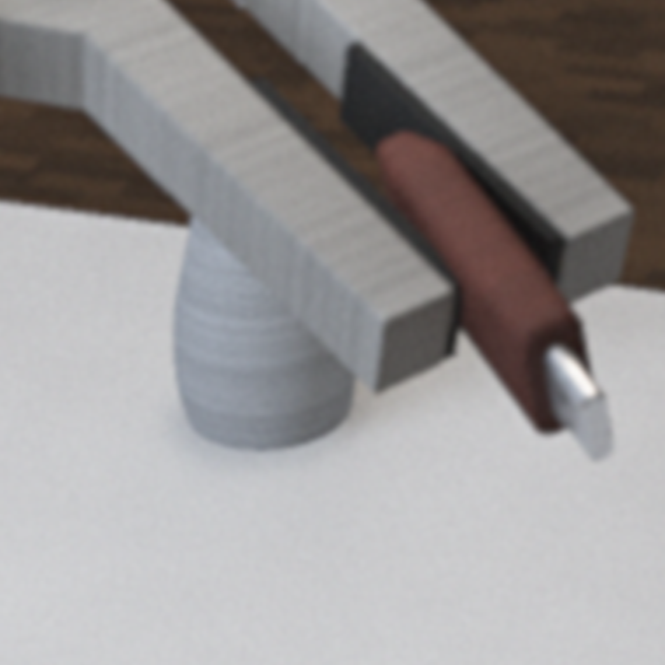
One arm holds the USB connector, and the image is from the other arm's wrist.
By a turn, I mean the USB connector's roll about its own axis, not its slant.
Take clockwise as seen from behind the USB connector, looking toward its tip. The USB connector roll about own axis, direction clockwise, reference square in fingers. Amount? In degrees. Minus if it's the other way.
13
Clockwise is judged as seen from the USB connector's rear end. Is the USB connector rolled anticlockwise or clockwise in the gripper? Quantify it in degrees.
13° clockwise
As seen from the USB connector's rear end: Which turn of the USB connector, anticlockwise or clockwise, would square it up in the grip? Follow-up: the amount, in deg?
13° anticlockwise
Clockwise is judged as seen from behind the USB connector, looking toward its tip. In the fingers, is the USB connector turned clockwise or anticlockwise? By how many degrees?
13° clockwise
